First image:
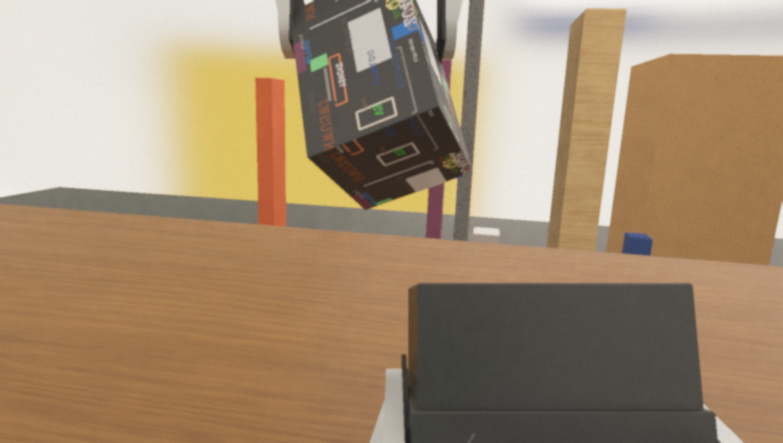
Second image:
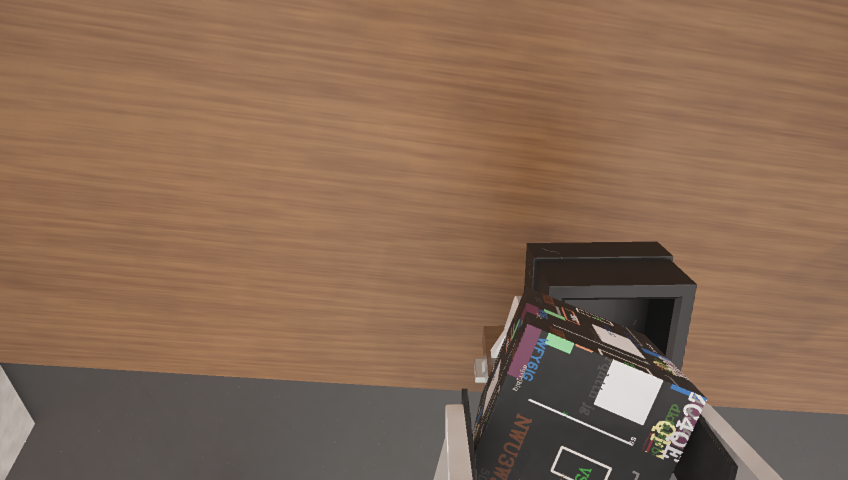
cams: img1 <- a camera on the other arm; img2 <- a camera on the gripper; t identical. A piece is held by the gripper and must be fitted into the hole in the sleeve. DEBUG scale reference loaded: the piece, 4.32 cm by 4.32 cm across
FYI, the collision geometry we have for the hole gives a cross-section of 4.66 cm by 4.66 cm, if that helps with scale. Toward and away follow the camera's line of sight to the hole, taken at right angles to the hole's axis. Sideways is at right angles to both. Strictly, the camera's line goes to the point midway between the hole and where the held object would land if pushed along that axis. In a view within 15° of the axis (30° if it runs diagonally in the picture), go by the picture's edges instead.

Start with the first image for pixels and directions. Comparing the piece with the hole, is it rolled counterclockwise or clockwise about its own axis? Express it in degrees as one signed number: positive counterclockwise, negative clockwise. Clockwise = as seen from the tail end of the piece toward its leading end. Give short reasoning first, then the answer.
Across its leading end, its midline runs from (339, 187) to (458, 143)
Matched to the hole, that would run from (332, 176) to (460, 155)
So it's rolled about 20° clockwise
=> -20
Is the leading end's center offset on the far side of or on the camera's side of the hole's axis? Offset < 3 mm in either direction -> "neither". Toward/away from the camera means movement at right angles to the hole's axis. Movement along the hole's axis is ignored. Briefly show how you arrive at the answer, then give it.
The first image: leading end at (396, 165), hole at (519, 285)
The second image: leading end at (560, 365), hole at (615, 349)
Let g be the gap along the axis, d the offset away from the first image's camera, and s the offset to the right in the first image
s ≈ -36.7 mm
In the first image it looks 39.8 mm out along the axis: 1.0 g - 0.02 d = 39.8
In the second image it looks -19.3 mm across the axis (right is positive): 0.63 d + 0.78 s = -19.3
Solving: g = 40.1 mm, d = 14.8 mm
=> Far side
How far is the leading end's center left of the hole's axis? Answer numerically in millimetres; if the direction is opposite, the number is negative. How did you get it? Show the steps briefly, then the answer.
Leading end at (396, 165), hole at (519, 285)
Gap along the axis ≈ 40.1 mm
Pushed straight in, it lands at (396, 287)
Its miss has a component of 122.5 px left
Scale that way ≈ 3.34 px/mm
Offset = 122.5 / 3.34 = 36.7 mm
=> +36.7
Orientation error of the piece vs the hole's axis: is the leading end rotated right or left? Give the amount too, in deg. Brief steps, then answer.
Leading end at (396, 165)
50 mm back along its center line: (373, 55)
If it were straight, that would be at (396, 26)
The difference has a component of 28.6 px left
At about 2.74 px/mm, that's 28.6 / 2.74 = 10.4 mm
Its tail end leans asin(10.4 / 50) = 12° that way, so its leading end points right
=> Right, 12°
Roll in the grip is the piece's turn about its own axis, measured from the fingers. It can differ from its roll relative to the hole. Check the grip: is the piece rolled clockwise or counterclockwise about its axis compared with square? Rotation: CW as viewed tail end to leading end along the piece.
Clockwise
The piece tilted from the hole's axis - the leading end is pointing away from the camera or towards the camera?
Towards
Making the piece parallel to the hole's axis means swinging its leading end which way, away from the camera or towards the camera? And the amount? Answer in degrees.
Away, 17°
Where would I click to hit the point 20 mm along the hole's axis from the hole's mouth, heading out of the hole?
(517, 216)
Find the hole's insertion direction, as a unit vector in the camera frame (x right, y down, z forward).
[0.00, 0.99, -0.15]
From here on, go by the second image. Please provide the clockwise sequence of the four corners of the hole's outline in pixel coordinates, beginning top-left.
(566, 302), (677, 301), (661, 393), (557, 394)
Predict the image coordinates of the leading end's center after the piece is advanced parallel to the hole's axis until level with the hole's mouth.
(538, 311)
